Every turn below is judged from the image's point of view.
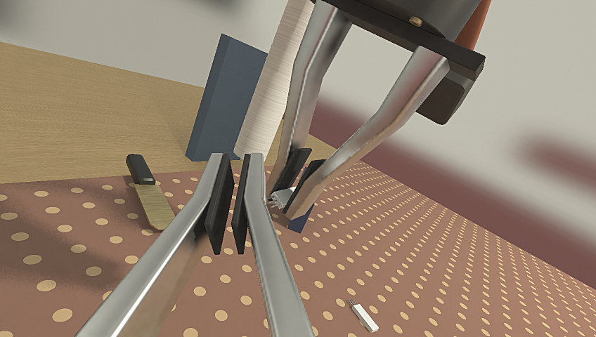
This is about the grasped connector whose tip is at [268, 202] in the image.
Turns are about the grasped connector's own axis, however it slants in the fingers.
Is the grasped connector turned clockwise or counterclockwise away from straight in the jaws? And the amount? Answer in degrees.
16° clockwise
